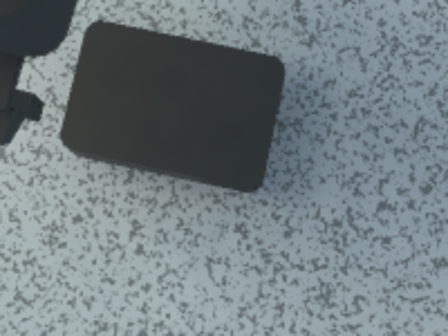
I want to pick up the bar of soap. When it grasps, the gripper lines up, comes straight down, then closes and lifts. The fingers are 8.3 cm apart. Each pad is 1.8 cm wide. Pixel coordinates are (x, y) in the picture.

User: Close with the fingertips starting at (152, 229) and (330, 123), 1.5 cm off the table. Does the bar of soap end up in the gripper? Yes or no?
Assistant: No
